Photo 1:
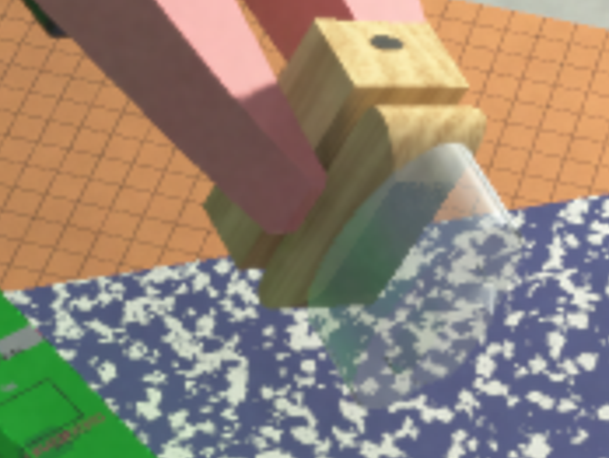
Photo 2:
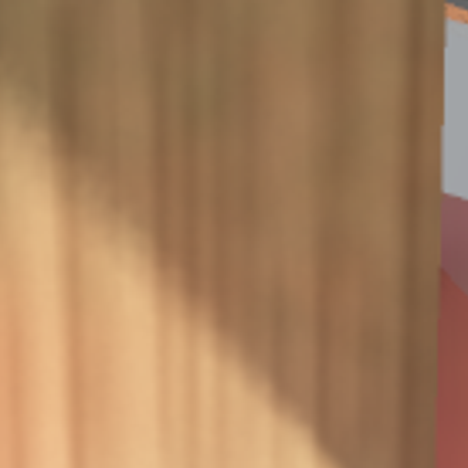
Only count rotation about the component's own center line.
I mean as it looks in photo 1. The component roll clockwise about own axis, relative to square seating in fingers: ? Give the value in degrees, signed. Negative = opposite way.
0
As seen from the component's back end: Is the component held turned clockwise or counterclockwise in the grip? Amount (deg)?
0 degrees
